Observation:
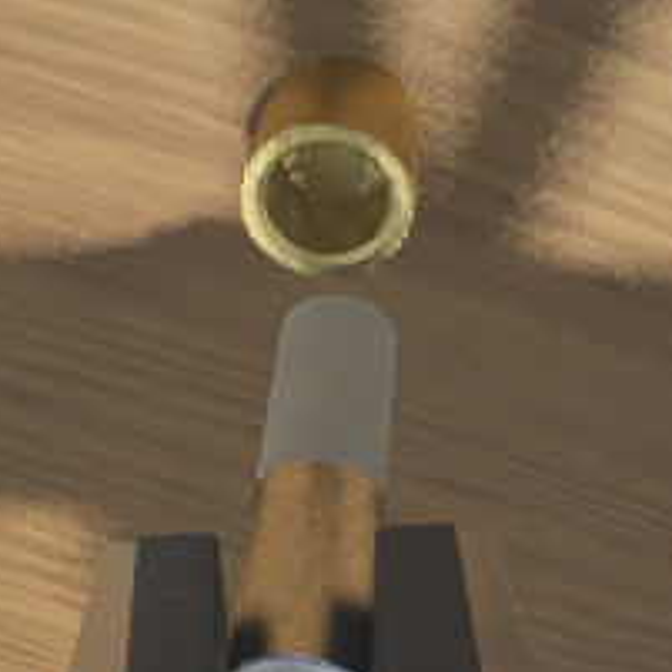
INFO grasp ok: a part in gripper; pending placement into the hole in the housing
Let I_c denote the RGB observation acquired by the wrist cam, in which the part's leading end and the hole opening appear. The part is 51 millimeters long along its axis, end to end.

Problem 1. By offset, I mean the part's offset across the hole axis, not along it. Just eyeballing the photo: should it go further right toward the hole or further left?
It should go further left.
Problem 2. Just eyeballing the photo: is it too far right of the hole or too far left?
It's too far right.
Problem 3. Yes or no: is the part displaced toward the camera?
No
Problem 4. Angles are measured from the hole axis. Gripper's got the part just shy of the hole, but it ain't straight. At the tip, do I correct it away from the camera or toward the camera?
Away
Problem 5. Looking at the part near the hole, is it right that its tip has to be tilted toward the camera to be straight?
No
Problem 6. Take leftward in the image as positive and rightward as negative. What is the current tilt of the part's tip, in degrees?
2°
